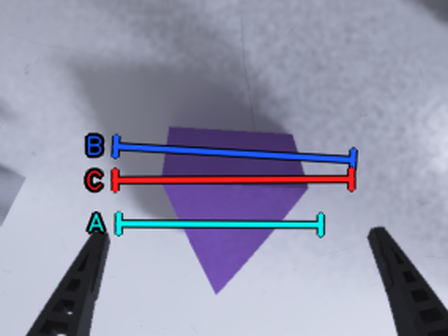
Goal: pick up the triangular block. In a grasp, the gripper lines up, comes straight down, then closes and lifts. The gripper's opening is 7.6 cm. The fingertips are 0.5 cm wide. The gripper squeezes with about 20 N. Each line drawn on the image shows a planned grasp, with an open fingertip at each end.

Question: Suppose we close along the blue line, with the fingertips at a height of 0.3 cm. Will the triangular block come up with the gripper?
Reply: Yes.
